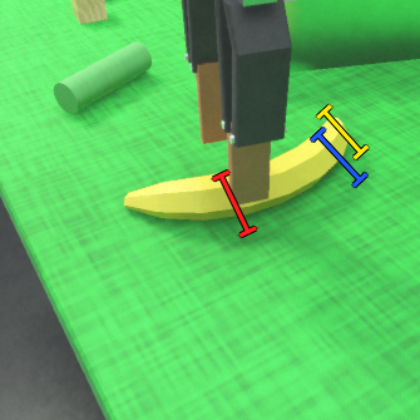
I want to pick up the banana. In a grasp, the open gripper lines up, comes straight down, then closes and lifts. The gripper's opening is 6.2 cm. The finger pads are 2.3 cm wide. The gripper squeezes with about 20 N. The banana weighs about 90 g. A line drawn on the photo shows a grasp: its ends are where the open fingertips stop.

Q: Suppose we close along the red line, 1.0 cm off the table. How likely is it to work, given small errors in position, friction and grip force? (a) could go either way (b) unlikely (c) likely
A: c
